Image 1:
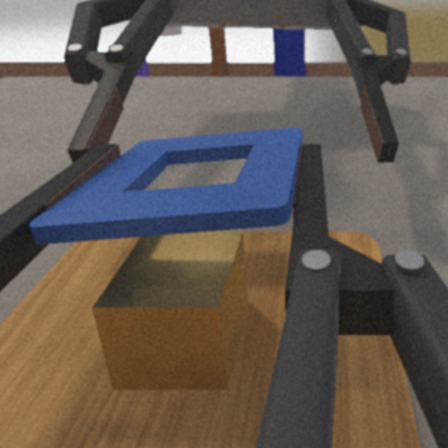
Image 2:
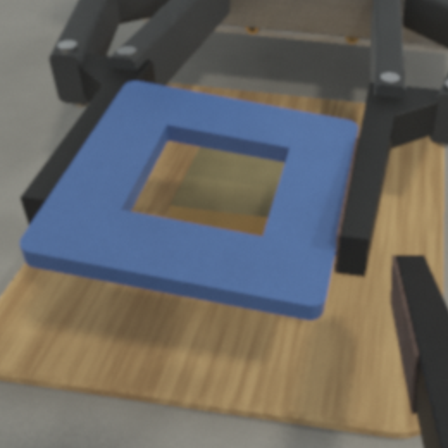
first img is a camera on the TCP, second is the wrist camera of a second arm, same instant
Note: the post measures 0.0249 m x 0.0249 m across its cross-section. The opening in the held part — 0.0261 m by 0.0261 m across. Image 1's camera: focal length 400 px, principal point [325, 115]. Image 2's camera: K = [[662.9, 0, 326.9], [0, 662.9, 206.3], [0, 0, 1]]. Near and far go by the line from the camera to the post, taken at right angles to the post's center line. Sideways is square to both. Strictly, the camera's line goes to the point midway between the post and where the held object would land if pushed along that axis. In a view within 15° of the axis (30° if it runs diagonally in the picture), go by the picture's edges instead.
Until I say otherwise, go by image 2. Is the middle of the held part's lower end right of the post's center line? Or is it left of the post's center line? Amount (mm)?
left, 6.0 mm

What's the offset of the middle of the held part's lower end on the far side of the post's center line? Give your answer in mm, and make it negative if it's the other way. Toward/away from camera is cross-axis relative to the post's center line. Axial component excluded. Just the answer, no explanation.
-18.5

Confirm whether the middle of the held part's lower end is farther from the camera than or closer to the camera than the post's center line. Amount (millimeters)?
closer, 18.5 mm

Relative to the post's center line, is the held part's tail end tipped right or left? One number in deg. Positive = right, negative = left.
4

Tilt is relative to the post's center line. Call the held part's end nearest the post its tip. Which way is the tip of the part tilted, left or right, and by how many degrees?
Left, 4 degrees

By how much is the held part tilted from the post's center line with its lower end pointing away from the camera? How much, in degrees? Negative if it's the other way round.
6

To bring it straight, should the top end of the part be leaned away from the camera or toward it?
Lean it 6 degrees away from the camera.
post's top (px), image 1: [177, 264]
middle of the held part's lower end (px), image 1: [198, 180]
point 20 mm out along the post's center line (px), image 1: [165, 186]
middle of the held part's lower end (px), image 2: [211, 192]
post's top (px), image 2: [238, 178]
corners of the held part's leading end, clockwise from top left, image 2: [129, 95], [356, 137], [321, 324], [18, 265]
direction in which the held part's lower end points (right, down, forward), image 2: [-0.12, 0.71, 0.69]
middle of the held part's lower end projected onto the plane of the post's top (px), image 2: [215, 233]
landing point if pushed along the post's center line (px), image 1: [203, 215]
